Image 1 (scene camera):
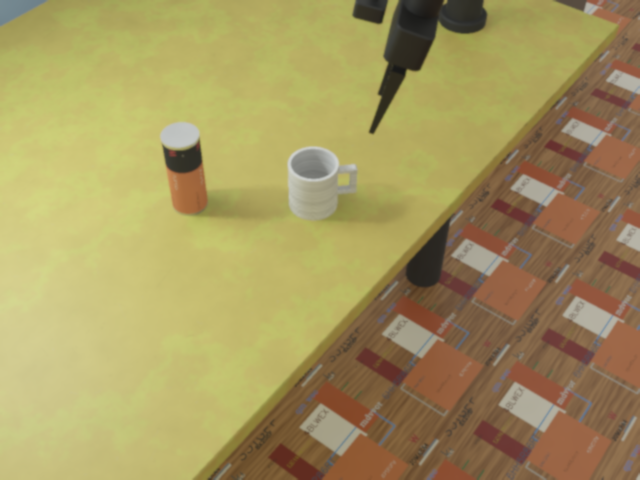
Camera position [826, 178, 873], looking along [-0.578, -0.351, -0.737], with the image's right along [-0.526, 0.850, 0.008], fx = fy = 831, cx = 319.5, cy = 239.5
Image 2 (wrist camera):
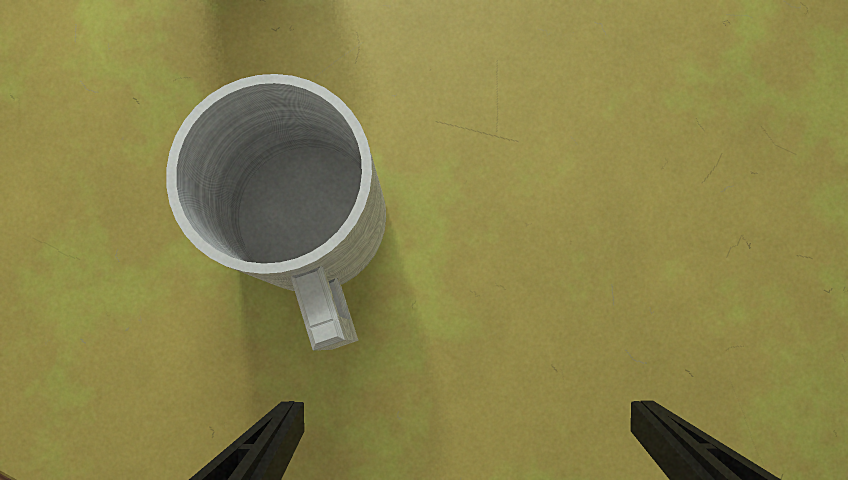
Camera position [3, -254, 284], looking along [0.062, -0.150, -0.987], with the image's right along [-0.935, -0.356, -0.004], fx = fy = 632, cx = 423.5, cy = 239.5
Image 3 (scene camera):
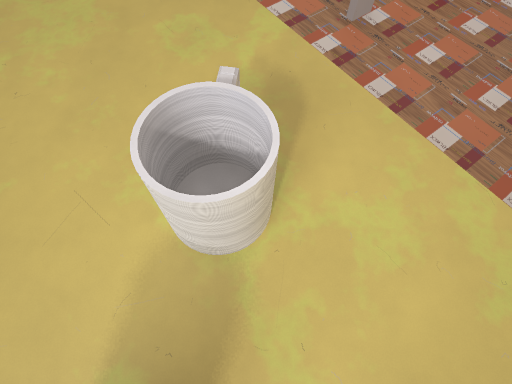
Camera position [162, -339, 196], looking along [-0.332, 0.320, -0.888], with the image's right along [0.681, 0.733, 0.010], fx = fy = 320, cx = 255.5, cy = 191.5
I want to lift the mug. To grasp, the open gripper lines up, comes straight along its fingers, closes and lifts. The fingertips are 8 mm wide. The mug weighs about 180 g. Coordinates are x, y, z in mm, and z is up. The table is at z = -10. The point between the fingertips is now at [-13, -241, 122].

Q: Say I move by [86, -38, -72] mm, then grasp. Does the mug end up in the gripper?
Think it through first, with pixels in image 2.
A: Open fingertips: [169, 215] and [384, 214]
Their height above the table: 60 mm
Way in: clear.
The fingers overlap it by 21 mm from their tips.
Width at the pads: 69 mm
Once gripped, the pads press on it about 20° from head-on.
Weight: about 180 g
Center of mass: [299, 213]
The pads can hold that.
Answer: Yes

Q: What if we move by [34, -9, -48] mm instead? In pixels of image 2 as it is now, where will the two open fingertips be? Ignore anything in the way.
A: [246, 335] and [492, 334]

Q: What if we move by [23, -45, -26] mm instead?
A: [306, 234] and [574, 234]

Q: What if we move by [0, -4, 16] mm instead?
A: [297, 409] and [658, 408]
